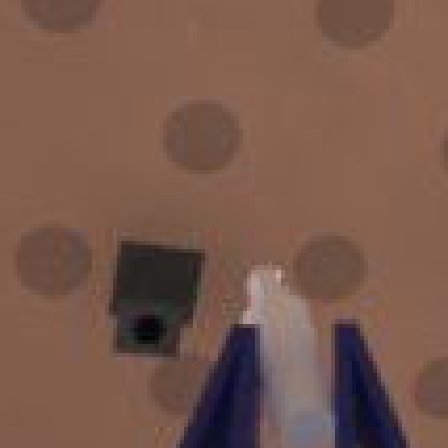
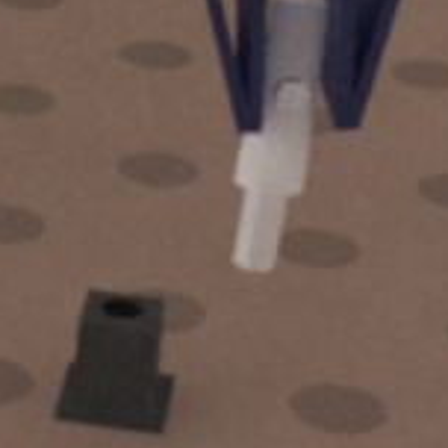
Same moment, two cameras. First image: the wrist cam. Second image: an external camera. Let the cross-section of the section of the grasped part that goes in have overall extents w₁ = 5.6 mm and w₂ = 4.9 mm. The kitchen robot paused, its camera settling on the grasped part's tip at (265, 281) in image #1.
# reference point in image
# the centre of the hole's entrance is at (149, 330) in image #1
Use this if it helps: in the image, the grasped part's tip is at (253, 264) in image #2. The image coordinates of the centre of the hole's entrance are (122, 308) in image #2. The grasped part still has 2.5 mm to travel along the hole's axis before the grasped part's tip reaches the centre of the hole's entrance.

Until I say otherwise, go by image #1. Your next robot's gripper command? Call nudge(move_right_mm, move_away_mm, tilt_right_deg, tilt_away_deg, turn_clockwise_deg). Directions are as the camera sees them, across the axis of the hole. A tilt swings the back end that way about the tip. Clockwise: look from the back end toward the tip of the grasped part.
nudge(-17.4, 10.5, -5, 6, 12)
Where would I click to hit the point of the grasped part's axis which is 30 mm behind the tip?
(298, 393)
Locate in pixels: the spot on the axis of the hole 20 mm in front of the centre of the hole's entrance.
(135, 420)
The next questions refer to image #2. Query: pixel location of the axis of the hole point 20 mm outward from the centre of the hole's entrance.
(132, 170)
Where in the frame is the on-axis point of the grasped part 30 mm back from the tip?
(293, 53)
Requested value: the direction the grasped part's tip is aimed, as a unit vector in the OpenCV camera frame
[-0.14, 0.96, 0.24]
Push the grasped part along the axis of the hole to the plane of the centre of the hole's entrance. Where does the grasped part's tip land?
(251, 281)
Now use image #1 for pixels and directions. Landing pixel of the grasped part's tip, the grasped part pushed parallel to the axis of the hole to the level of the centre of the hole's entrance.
(264, 272)
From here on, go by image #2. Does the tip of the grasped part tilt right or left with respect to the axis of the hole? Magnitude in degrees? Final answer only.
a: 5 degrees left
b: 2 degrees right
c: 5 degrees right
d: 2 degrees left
a
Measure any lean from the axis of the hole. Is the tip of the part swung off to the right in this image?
No.
